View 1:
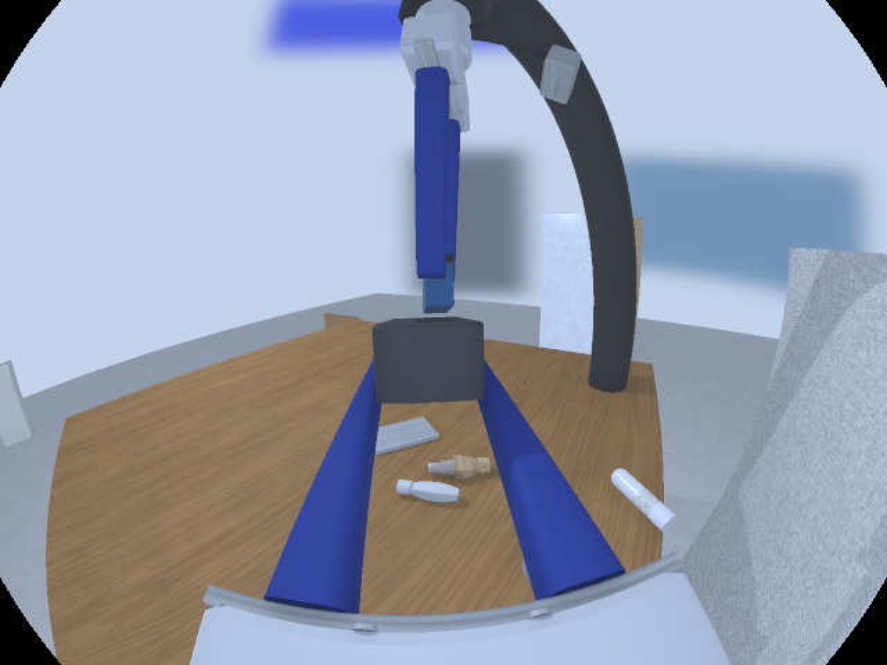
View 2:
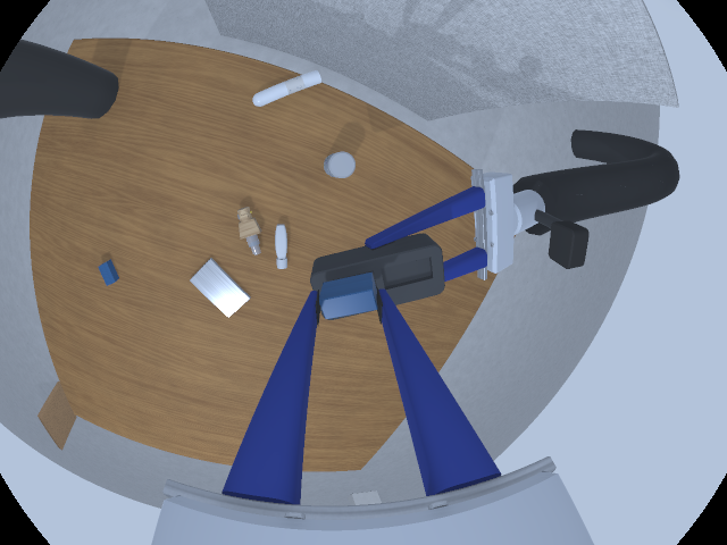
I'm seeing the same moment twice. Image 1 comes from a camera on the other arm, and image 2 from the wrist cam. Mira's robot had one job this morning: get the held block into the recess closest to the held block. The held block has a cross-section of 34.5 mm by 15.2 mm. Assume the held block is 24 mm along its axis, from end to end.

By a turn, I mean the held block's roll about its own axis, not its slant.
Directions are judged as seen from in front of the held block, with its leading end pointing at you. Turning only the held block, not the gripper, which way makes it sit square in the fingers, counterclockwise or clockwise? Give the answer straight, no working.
Counterclockwise
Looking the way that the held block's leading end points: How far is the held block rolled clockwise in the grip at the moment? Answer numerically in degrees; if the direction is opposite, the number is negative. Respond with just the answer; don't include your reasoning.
-15
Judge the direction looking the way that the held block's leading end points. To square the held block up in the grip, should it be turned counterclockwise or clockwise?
Clockwise
